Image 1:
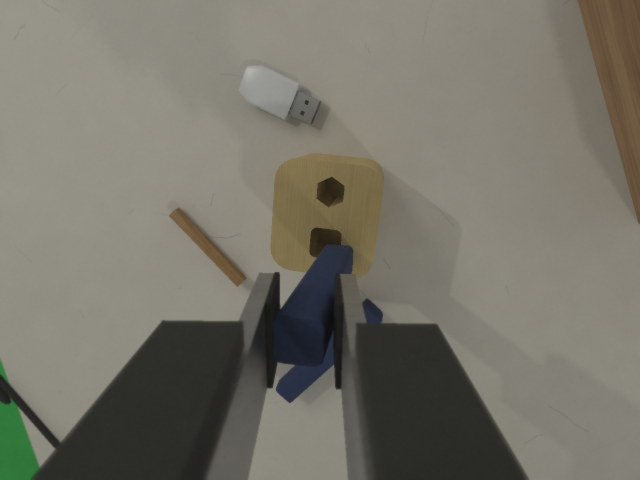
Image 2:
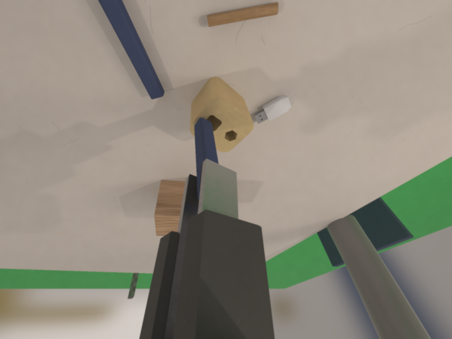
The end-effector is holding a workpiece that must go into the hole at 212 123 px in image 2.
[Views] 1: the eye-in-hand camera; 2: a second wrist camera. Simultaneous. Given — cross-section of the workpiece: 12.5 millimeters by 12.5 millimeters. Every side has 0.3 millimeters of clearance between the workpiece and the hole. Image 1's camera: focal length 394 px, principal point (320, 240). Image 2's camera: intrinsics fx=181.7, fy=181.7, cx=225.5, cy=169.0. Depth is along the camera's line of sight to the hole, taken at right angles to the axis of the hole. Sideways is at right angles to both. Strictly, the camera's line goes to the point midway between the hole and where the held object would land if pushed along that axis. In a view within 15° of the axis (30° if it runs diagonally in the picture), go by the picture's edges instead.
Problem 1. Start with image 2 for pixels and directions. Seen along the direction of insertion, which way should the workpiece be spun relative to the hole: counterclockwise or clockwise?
It should be spun clockwise.
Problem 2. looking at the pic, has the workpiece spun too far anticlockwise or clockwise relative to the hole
anticlockwise
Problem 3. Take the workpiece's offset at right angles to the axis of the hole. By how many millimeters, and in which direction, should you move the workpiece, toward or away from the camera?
0.9 mm toward the camera
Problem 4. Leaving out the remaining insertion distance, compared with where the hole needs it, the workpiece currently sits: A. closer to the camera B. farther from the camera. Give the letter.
B
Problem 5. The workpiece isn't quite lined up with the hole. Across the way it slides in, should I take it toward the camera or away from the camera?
toward
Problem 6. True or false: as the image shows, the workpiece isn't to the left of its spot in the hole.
False
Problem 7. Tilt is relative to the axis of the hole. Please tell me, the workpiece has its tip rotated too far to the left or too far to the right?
Too far to the left.
